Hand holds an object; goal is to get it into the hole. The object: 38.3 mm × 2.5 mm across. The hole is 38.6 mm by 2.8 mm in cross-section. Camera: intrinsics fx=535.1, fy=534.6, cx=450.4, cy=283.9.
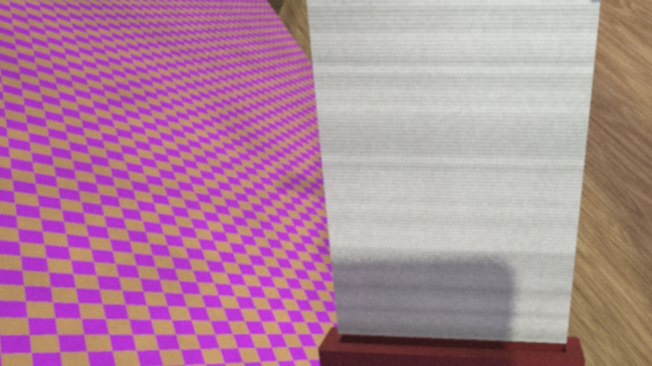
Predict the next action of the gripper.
It's lined up and straight, so push it straight in.
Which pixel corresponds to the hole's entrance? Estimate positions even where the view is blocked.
[450, 343]
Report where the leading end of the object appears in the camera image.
[450, 335]
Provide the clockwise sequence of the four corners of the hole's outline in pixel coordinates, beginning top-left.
[342, 334], [564, 344], [566, 352], [337, 342]
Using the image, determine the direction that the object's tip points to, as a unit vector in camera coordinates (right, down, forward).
[0.00, 0.92, 0.40]
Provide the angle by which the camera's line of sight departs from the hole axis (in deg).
60
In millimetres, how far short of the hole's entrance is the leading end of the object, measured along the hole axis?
1.5 mm
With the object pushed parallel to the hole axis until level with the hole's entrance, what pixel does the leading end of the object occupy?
[450, 343]
